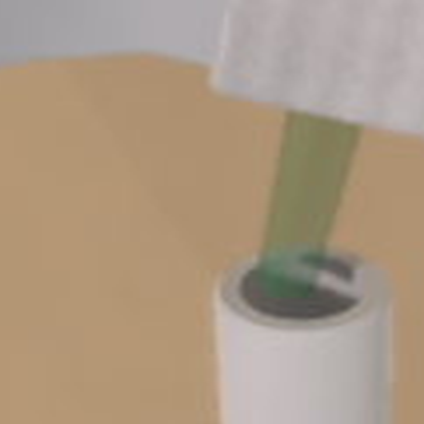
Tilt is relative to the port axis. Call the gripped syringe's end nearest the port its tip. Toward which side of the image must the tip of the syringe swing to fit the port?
Right
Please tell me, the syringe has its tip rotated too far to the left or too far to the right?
Too far to the left.
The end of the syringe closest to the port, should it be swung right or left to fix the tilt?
It should be swung right.
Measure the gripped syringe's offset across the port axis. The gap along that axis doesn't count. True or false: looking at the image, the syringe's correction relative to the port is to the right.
True
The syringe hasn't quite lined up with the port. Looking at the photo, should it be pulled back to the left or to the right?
It should be pulled back to the right.
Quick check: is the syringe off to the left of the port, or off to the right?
It's off to the left.
